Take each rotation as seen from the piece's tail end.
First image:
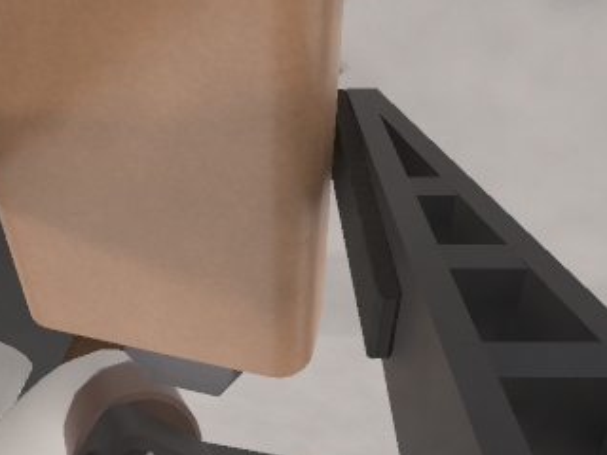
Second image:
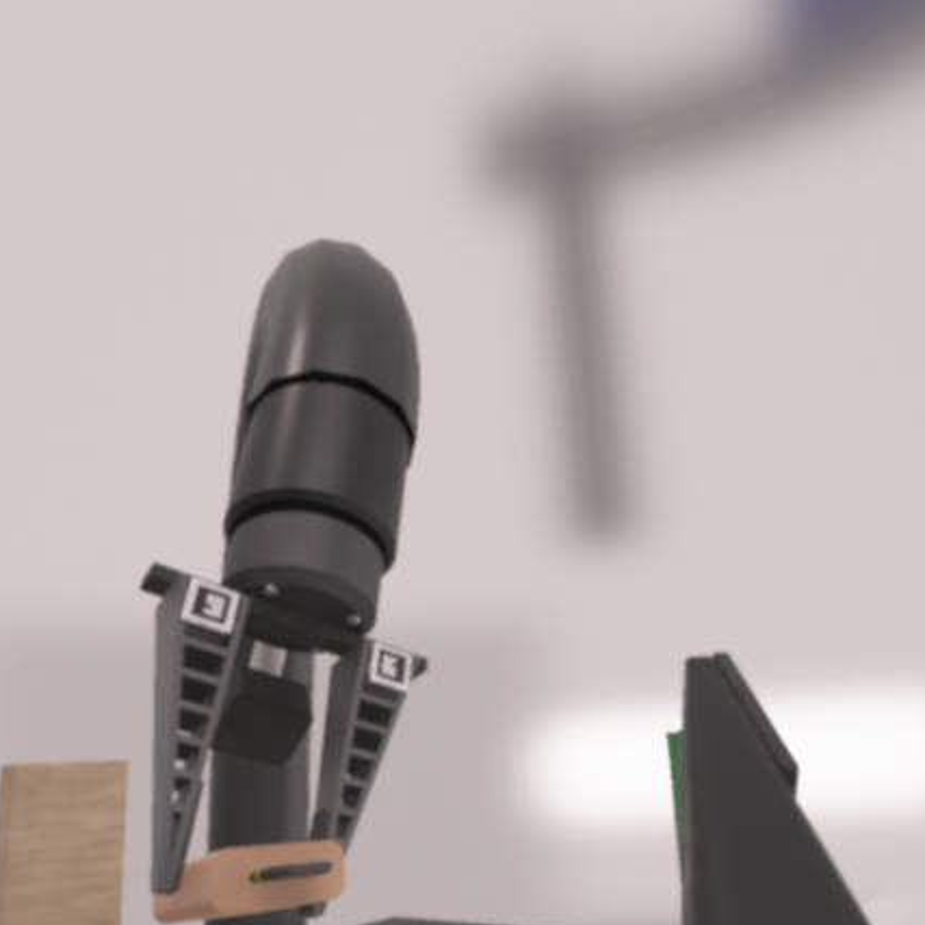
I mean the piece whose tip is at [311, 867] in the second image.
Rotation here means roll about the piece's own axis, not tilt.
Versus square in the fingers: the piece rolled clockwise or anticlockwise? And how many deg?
clockwise, 15°
